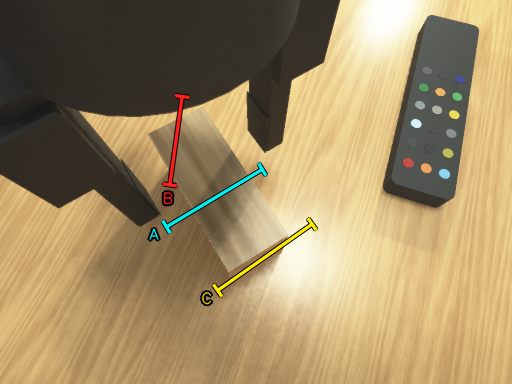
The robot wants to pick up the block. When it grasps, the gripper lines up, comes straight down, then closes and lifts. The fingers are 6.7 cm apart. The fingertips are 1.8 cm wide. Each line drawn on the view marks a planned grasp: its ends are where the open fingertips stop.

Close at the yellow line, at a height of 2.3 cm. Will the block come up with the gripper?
Yes
